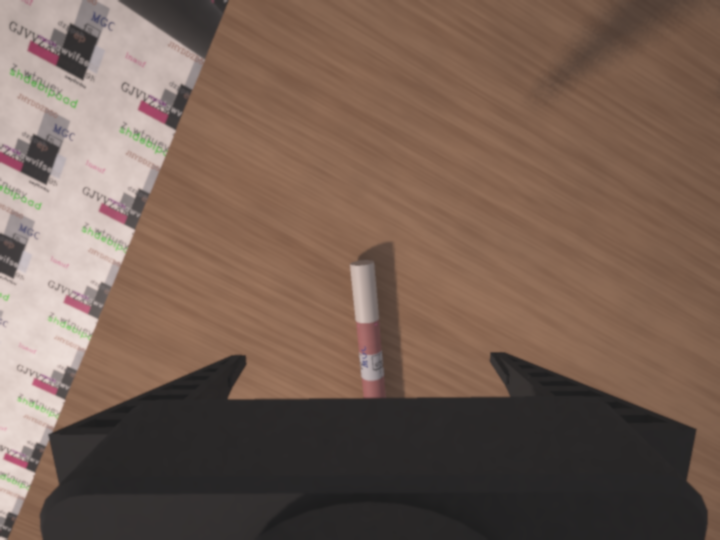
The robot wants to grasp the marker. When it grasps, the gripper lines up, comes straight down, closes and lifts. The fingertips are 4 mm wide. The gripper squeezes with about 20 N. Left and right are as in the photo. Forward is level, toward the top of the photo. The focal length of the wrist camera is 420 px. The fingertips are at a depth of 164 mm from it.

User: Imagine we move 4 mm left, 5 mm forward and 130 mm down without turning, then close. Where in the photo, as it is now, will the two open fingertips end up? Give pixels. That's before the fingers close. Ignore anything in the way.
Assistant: (291, 269) and (429, 267)

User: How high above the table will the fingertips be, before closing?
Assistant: 2 mm

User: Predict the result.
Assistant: It's held firmly, and lifts cleanly.

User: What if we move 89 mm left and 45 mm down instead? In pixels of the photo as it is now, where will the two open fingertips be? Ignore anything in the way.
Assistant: (93, 318) and (283, 316)

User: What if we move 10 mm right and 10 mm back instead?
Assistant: (273, 383) and (512, 380)

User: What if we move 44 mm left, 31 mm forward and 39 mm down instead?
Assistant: (170, 261) and (374, 258)

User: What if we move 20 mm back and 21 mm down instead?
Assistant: (262, 379) and (472, 377)
